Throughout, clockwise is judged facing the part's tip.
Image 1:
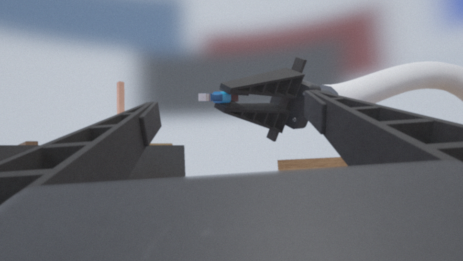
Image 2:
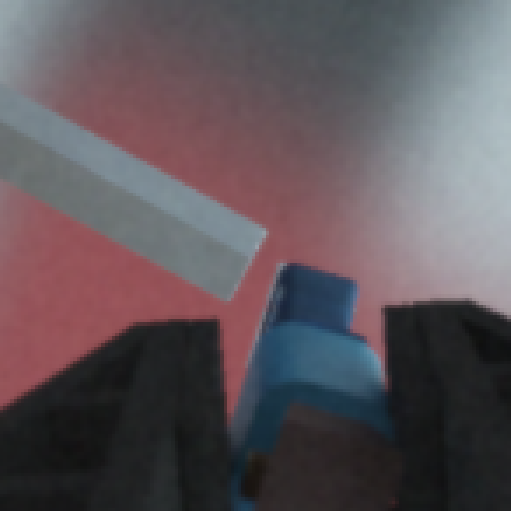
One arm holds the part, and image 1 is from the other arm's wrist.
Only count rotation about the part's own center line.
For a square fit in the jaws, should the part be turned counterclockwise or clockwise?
clockwise
